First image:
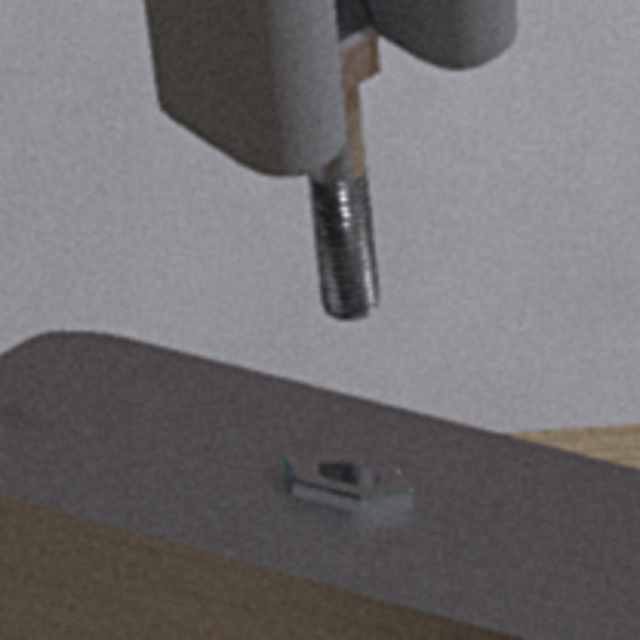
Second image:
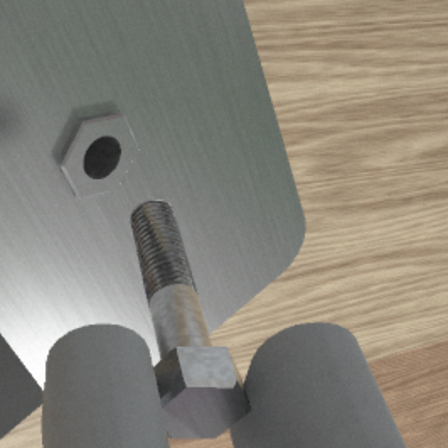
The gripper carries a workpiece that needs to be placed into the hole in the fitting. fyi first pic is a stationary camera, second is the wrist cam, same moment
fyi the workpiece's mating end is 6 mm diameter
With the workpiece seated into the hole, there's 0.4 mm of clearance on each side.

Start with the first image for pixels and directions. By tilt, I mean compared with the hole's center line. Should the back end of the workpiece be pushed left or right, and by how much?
Right, 11.5°
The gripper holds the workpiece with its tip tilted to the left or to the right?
The tip is tilted to the right.
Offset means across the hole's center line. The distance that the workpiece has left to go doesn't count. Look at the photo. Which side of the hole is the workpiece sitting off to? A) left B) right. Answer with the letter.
A
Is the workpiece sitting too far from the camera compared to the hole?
No
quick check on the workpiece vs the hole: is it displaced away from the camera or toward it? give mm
toward the camera, 3.5 mm
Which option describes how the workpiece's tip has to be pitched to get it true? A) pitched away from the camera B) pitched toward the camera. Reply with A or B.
B
